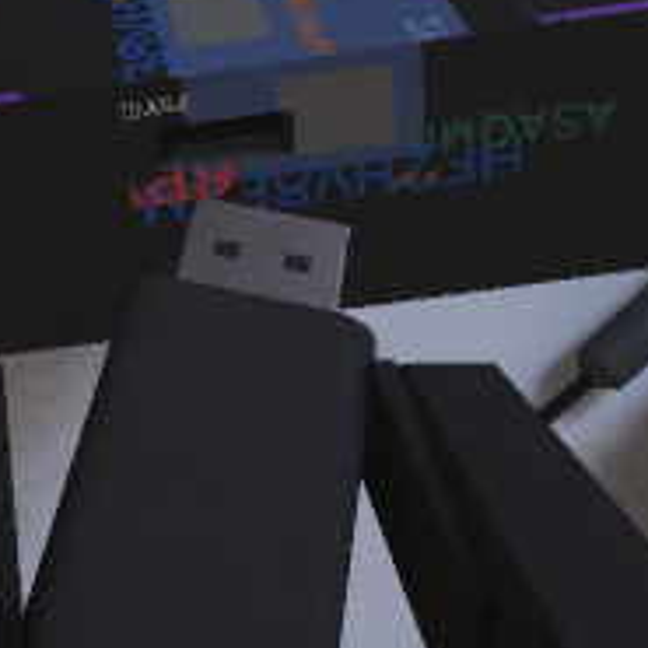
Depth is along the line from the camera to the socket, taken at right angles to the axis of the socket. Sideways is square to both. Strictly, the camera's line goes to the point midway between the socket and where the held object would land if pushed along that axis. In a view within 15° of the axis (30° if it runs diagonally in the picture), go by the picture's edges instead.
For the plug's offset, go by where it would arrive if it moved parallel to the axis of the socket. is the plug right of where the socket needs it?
yes
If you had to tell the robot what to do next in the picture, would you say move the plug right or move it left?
I'd say move it left.
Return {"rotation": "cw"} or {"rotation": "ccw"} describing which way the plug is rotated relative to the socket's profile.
{"rotation": "cw"}
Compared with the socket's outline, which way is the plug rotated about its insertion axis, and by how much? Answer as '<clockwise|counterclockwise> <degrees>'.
clockwise 9
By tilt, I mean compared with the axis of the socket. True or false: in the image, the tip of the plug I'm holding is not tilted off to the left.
True
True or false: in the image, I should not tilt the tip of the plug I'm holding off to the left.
False
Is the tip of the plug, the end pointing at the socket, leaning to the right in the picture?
Yes
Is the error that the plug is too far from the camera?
No
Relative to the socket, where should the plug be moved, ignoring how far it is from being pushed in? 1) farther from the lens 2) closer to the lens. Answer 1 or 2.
1
